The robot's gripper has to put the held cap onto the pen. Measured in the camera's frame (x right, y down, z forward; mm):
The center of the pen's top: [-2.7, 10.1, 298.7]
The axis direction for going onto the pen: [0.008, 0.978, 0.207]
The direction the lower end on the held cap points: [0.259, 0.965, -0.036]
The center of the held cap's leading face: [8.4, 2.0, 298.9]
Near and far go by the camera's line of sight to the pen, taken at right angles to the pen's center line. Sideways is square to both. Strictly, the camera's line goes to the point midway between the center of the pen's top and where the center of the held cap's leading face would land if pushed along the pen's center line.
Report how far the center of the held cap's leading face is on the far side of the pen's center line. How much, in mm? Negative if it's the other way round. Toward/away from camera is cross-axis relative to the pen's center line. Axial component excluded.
2
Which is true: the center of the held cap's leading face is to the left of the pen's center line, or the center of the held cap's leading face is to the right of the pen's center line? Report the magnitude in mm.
11 mm right
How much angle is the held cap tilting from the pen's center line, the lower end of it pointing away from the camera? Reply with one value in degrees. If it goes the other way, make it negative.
-14
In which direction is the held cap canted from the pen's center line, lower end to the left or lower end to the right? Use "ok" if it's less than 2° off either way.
Right
